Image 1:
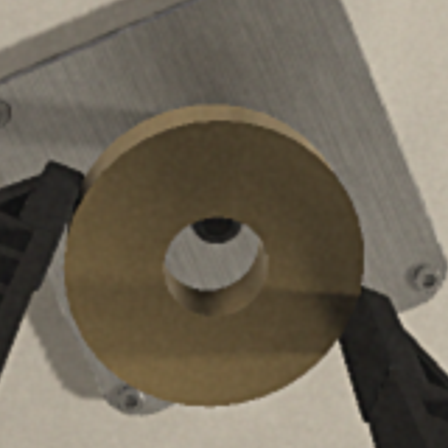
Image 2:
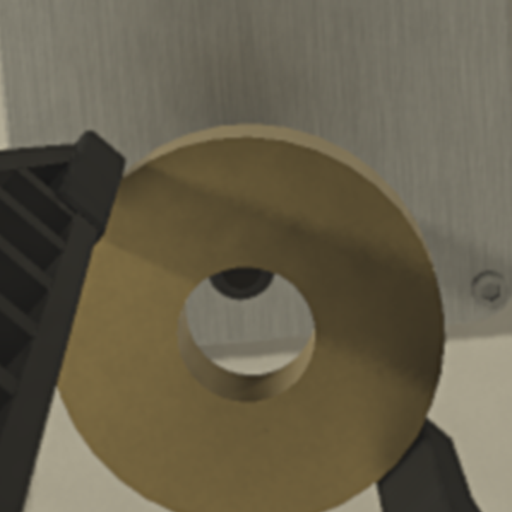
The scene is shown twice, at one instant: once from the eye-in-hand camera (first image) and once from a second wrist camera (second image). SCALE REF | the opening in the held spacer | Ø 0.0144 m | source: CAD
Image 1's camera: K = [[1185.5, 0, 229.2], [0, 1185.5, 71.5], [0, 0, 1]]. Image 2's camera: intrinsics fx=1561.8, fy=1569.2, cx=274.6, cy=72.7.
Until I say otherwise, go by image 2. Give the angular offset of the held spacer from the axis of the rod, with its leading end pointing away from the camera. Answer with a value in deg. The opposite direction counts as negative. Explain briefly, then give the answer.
If it were straight, the held spacer would be seen about 18° from end-on
It's seen about 15° from end-on
Its back end leans 18 - 15 = 3° closer to the camera, so its leading end points farther from the camera
Final answer: 3
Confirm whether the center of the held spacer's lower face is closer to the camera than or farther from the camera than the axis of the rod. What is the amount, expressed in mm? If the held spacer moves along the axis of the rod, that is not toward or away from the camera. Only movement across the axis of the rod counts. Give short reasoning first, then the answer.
Image 2: leading end at (251, 310), rod at (241, 270)
Image 1: leading end at (209, 243), rod at (217, 222)
Let g be the gap along the axis, d the offset away from image 2's camera, and s the offset to the right in image 2
s ≈ 0.8 mm
In image 2 it looks 4.4 mm out along the axis: 0.28 g + 0.96 d - 0.01 s = 4.4
In image 1 it looks 3.0 mm out along the axis: 0.3 g - 0.89 d + 0.33 s = 3.0
Solving: g = 12.2 mm, d = 1.0 mm
Final answer: farther, 1.0 mm
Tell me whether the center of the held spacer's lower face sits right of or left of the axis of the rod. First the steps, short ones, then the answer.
Leading end at (251, 310), rod at (241, 270)
Gap along the axis ≈ 12.2 mm
Pushed straight on, it lands at (248, 279)
Its miss has a component of 7.0 px right
Scale that way ≈ 8.49 px/mm
Offset = 7.0 / 8.49 = 0.8 mm
Final answer: right
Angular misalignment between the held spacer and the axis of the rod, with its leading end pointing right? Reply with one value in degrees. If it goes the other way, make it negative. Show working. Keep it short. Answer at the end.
Leading end at (251, 310)
10 mm back along its center line: (245, 335)
If it were straight, that would be at (253, 340)
The difference has a component of 7.3 px left
At about 9.64 px/mm, that's 7.3 / 9.64 = 0.8 mm
Its back end leans asin(0.8 / 10) = 5° that way, so its leading end points right
Final answer: 5
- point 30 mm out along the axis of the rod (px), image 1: (219, 291)
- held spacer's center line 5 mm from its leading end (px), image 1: (212, 255)
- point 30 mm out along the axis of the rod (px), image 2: (246, 355)
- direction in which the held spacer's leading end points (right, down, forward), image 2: [0.04, -0.11, 0.99]
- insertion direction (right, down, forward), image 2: [-0.04, -0.15, 0.99]
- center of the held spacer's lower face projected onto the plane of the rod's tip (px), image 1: (209, 217)
